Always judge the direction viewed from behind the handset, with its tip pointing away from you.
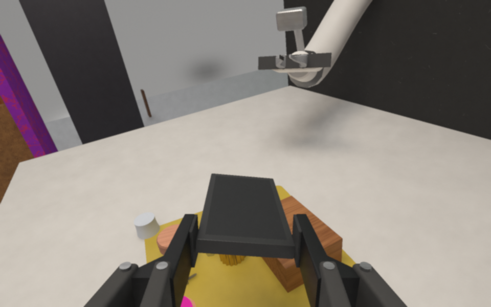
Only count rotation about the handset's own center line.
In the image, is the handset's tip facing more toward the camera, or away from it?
away
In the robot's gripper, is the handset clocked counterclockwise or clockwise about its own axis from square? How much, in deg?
6° clockwise
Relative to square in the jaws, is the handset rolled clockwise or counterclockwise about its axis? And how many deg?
6° clockwise
